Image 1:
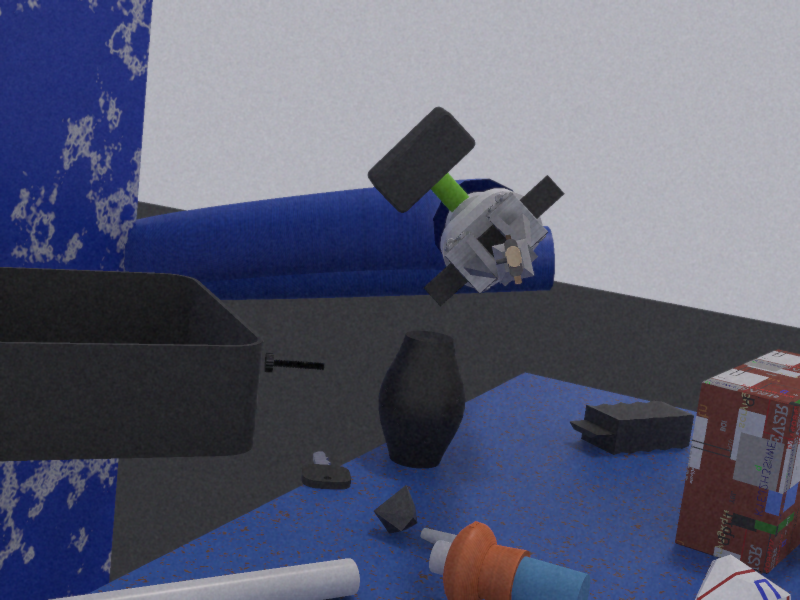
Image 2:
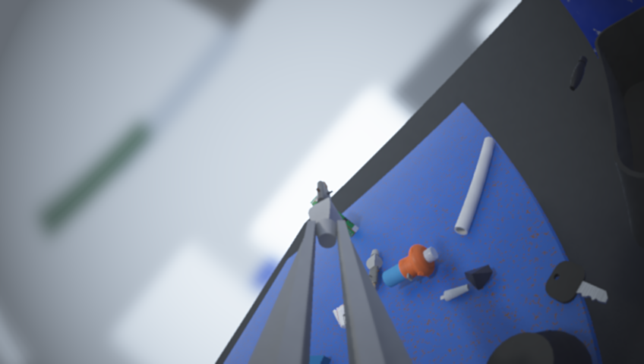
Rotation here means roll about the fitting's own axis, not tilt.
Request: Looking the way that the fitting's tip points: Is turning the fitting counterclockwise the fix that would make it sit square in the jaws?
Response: No
